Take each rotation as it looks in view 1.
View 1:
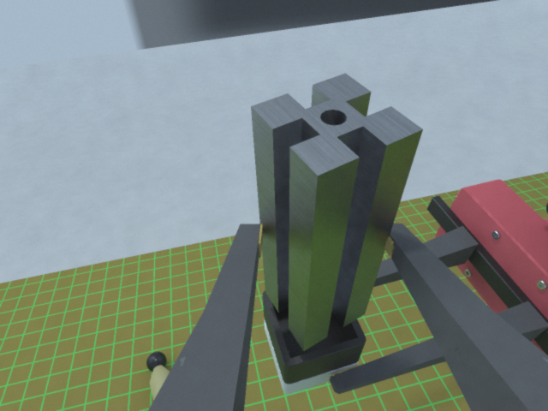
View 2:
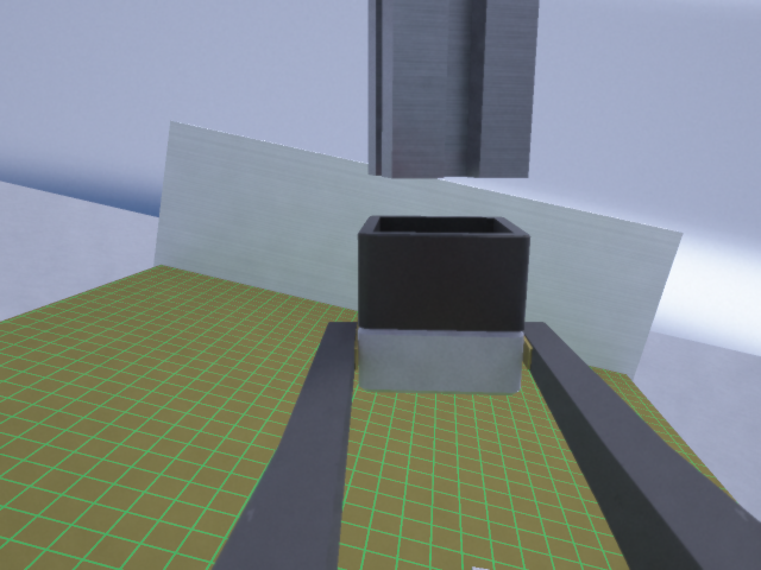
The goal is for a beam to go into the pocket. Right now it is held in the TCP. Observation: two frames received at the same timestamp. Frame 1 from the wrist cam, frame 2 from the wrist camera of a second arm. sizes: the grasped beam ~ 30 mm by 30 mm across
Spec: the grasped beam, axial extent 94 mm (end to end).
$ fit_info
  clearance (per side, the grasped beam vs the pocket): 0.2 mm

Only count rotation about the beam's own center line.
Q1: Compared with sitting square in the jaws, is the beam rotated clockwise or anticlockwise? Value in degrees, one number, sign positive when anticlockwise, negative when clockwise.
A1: 31
